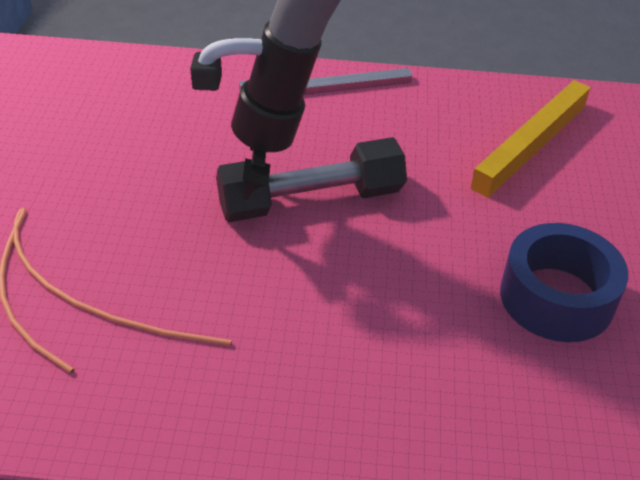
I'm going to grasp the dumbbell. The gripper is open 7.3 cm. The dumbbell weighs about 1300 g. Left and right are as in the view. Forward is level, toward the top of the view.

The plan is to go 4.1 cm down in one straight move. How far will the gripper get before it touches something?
About 0.6 cm
